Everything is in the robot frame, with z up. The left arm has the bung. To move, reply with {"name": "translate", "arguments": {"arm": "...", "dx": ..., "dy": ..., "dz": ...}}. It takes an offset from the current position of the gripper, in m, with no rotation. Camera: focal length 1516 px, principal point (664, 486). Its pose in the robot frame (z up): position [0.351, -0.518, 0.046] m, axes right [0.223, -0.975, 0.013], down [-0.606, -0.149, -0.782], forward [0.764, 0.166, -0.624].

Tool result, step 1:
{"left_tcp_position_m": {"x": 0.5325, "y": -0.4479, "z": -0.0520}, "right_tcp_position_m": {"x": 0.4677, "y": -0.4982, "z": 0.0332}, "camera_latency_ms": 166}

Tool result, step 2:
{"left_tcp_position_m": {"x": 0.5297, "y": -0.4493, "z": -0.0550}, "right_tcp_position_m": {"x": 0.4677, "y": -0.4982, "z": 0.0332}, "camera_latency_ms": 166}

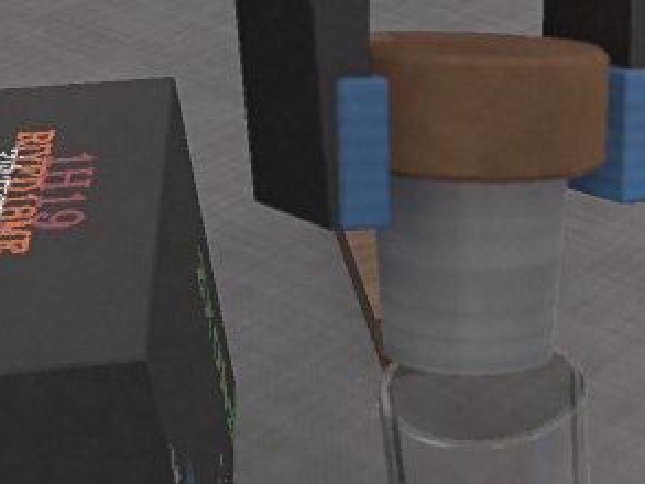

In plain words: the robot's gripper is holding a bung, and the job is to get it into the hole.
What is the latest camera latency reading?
166 ms
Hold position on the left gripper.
{"name": "translate", "arguments": {"arm": "left", "dx": 0.0000, "dy": 0.0000, "dz": 0.0000}}
